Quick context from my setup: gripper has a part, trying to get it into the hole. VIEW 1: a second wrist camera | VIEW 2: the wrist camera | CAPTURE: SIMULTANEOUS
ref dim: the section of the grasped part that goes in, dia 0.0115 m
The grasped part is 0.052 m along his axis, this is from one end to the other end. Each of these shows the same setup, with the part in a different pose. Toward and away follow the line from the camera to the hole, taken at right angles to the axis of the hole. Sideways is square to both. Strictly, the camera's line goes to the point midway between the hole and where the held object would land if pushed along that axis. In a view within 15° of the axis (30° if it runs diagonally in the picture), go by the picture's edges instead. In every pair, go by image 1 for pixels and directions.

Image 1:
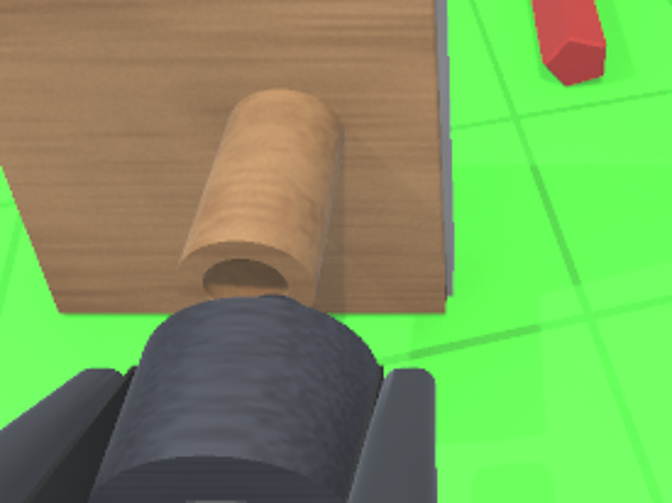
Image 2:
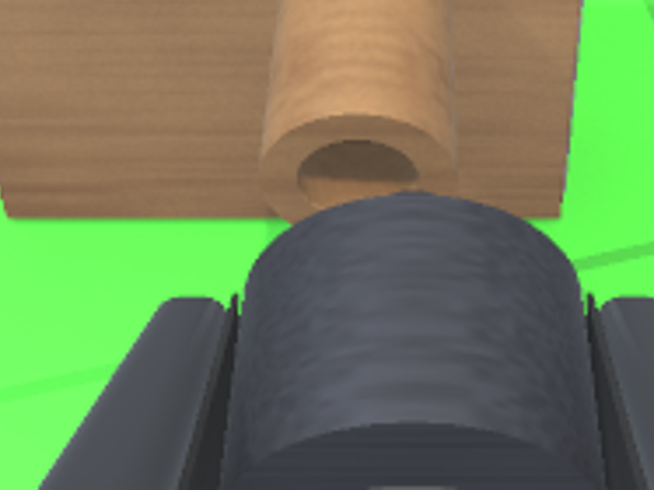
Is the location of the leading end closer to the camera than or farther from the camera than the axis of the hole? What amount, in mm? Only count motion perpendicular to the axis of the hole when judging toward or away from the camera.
closer, 2.4 mm

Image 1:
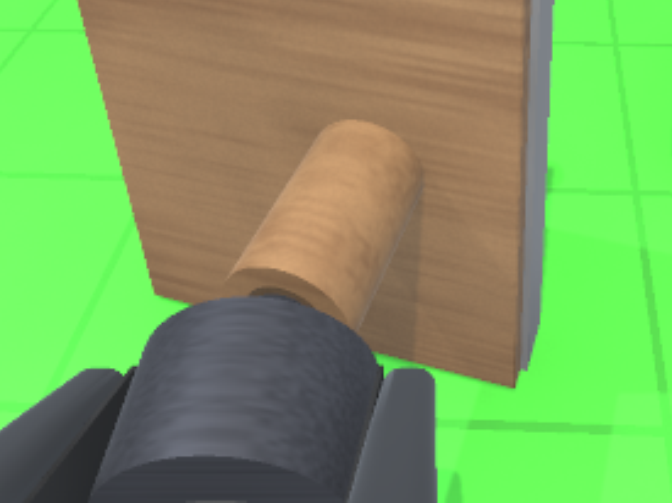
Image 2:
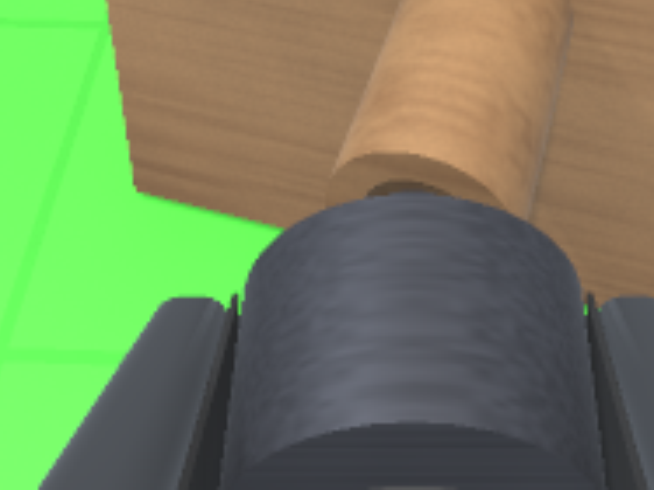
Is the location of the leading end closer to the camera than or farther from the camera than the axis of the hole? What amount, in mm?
closer, 2.1 mm

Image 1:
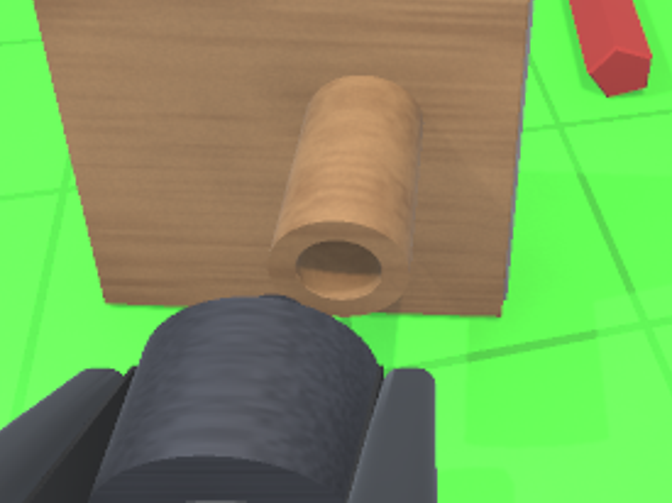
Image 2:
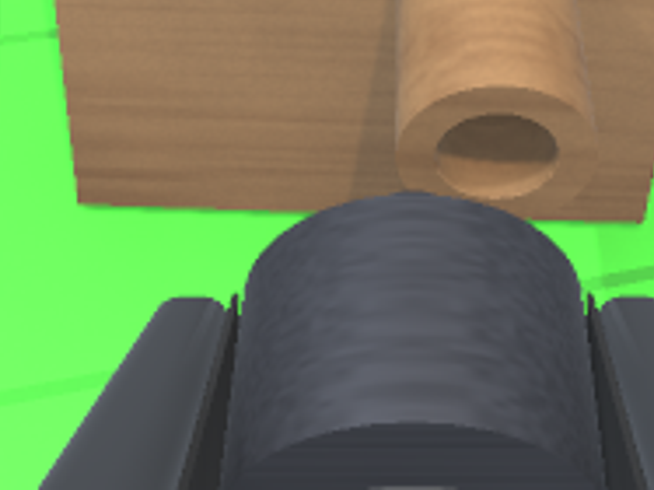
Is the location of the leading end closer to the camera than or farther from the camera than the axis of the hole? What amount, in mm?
farther, 5.3 mm
